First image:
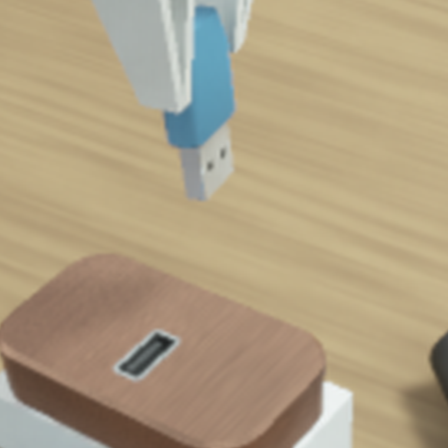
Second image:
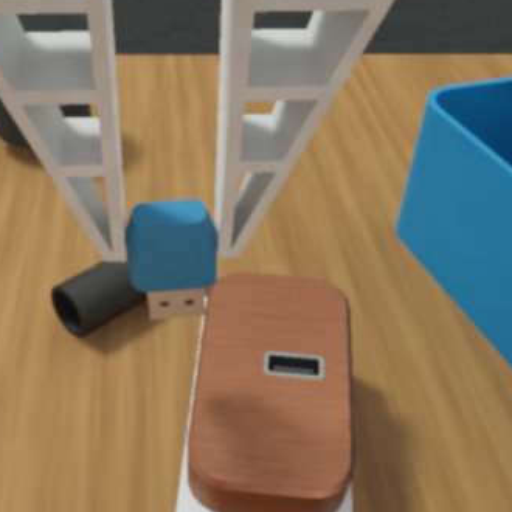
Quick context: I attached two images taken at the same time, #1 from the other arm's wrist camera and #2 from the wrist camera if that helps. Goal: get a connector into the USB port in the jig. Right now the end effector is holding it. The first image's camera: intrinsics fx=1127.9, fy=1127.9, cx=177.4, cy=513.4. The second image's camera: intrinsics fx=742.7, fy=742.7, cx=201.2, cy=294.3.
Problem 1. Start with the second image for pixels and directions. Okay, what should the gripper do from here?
Swing the connector's tail end 5° away from the camera, pivoting on its tip. Twist it 10° clockwise, as seen from its tail end. Shift the connector 28.0 mm right and 3.2 mm away from the camera. Then guide it straight in.
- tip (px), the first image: (210, 185)
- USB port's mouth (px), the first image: (147, 354)
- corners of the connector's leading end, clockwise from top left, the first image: (214, 168), (234, 171), (206, 202), (185, 199)
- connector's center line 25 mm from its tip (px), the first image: (192, 59)
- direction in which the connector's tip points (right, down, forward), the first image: [0.14, 0.70, 0.70]
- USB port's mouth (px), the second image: (293, 365)
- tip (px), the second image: (177, 309)
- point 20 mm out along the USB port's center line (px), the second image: (303, 312)
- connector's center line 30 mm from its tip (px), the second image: (169, 218)
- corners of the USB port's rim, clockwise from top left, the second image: (268, 354), (319, 359), (319, 376), (267, 371)
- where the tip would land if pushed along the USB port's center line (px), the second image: (178, 365)
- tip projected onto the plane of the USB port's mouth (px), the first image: (217, 273)
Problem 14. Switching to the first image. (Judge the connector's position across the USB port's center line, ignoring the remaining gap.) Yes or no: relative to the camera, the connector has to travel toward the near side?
Yes
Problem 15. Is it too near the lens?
No
